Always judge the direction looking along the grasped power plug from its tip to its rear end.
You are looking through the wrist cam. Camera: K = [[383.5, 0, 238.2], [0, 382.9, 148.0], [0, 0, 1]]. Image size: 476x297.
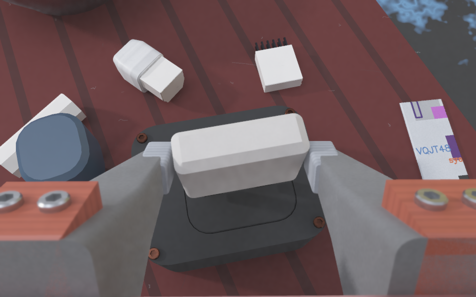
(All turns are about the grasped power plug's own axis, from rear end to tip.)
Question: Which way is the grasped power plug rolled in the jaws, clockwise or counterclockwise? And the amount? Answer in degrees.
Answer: clockwise, 10°
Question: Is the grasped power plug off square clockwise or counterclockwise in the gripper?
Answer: clockwise
